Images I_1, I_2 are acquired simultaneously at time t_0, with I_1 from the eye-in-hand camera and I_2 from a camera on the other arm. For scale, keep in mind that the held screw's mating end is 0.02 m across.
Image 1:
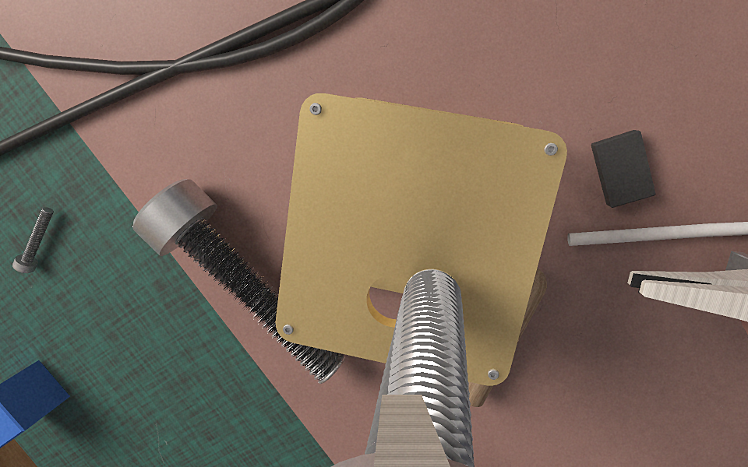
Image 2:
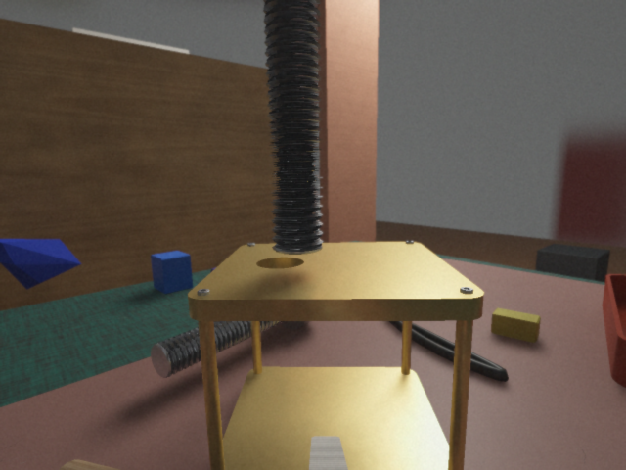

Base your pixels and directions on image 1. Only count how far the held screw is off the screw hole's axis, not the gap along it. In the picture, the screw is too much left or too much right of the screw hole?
Too much right

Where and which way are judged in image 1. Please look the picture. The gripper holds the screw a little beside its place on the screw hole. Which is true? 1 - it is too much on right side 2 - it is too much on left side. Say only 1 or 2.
1

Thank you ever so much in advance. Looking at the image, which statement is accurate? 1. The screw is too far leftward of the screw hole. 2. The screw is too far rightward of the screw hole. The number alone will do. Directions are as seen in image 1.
2

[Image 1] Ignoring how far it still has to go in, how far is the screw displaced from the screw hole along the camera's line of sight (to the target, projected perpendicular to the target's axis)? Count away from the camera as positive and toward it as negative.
-9 mm
